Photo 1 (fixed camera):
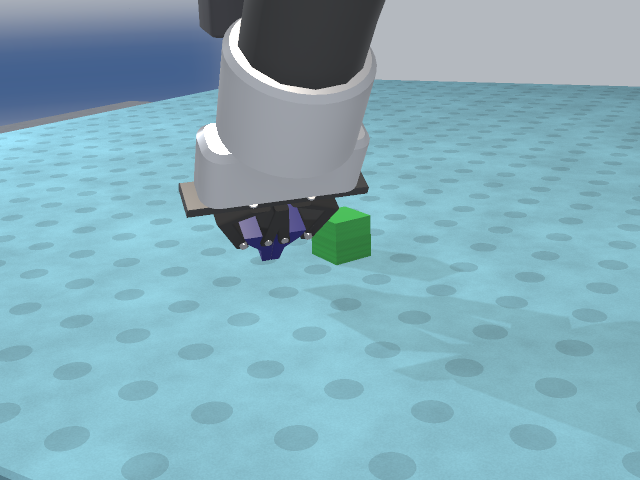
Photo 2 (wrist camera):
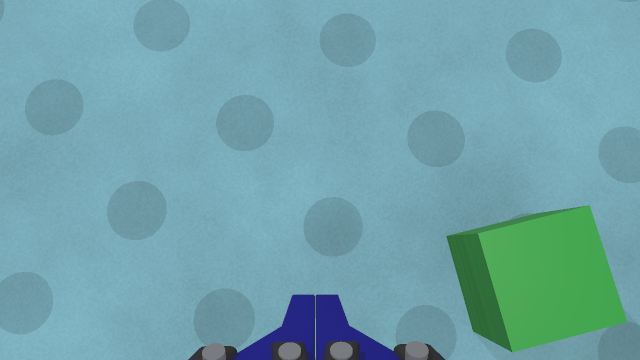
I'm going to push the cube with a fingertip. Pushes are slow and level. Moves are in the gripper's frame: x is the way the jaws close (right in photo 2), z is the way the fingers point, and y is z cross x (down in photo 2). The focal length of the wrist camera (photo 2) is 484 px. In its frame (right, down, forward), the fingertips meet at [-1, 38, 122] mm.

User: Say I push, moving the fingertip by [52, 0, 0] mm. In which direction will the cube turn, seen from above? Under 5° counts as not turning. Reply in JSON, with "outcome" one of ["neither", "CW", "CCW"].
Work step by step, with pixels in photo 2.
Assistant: The push goes from [315, 331] to [519, 330].
In photo 2, it goes mostly right.
The center of mass is at [526, 273]. Projected to the push's height, it's at [535, 275].
The push's line passes below the center of mass.
Pushing right, below the center of mass, turns it counterclockwise.
Answer: {"outcome": "CCW"}

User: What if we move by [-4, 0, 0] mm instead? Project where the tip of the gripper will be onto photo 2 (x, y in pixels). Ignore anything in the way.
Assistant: [297, 331]

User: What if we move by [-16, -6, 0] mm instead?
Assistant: [250, 313]
